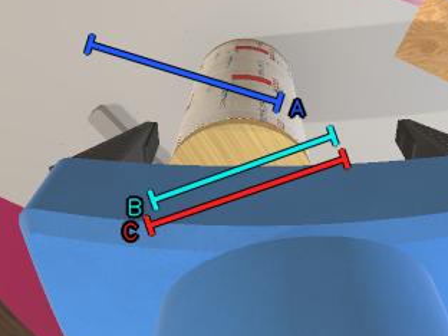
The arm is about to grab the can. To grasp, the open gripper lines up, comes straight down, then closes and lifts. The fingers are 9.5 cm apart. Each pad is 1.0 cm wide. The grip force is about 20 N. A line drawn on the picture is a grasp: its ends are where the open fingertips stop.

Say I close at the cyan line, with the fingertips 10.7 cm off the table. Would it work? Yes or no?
Yes
